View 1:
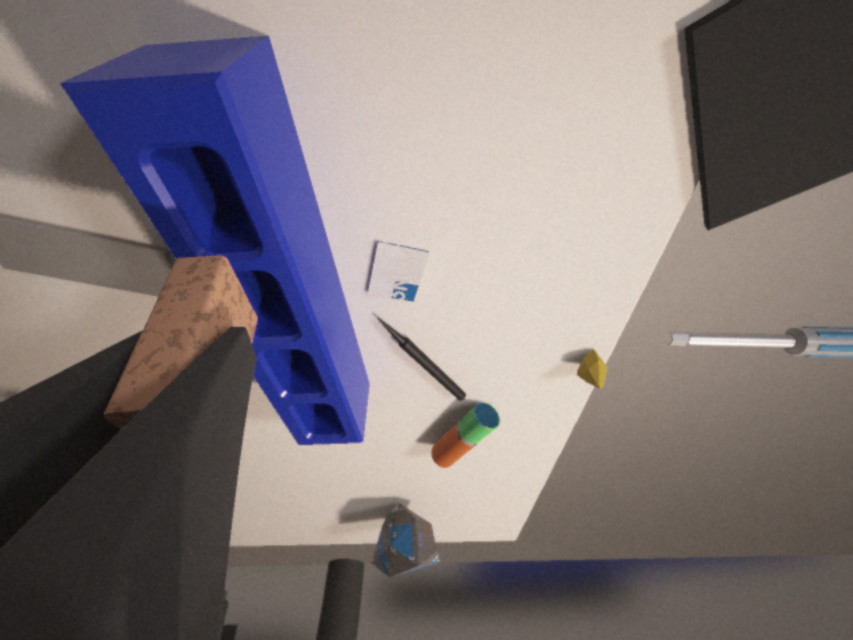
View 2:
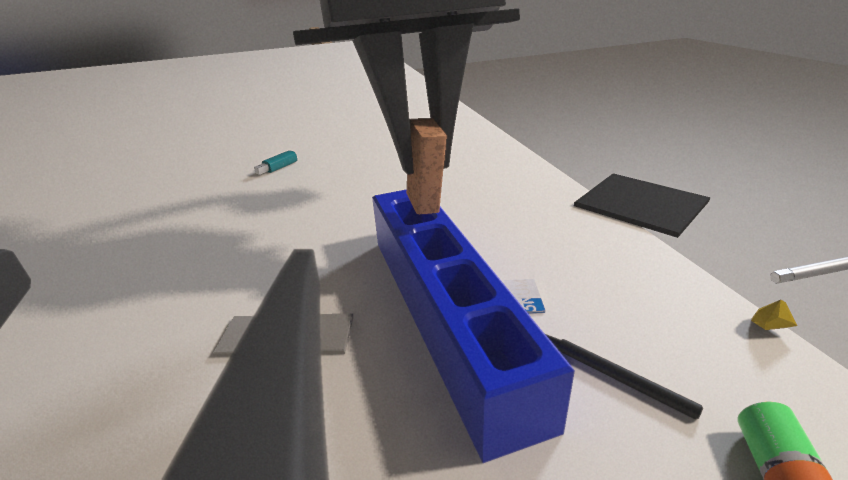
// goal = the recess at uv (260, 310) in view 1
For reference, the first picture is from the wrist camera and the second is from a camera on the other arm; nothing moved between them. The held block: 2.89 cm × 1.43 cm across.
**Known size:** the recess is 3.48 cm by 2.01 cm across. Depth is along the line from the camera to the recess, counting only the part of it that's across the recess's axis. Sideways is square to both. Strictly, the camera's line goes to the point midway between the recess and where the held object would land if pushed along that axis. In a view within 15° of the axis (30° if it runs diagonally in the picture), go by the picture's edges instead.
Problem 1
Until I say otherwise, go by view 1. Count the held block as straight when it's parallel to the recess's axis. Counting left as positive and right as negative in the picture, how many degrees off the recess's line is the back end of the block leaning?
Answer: -7°
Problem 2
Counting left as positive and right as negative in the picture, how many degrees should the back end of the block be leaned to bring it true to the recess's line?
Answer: 7°
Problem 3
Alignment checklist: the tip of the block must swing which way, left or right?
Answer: right
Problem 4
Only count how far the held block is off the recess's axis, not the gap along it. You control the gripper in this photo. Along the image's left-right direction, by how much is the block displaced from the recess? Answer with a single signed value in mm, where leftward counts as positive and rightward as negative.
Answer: +13.6 mm
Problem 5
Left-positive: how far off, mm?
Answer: 13.6 mm
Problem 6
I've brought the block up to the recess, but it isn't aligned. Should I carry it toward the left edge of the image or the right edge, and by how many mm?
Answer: The right edge, 13.6 mm
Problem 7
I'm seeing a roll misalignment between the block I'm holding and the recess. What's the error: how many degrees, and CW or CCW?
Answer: 3° CW
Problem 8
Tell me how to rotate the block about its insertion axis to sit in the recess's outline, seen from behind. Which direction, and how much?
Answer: Counterclockwise, 3 degrees
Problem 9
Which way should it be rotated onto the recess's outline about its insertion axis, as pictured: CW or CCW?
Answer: CCW
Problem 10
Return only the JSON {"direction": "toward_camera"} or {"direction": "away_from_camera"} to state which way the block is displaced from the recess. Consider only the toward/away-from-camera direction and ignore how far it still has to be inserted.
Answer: {"direction": "toward_camera"}
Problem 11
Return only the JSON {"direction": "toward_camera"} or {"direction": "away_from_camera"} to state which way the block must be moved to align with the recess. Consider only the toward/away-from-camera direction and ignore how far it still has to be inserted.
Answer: {"direction": "away_from_camera"}
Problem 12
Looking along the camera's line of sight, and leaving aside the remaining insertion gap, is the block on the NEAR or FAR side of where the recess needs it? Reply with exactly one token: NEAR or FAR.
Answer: NEAR
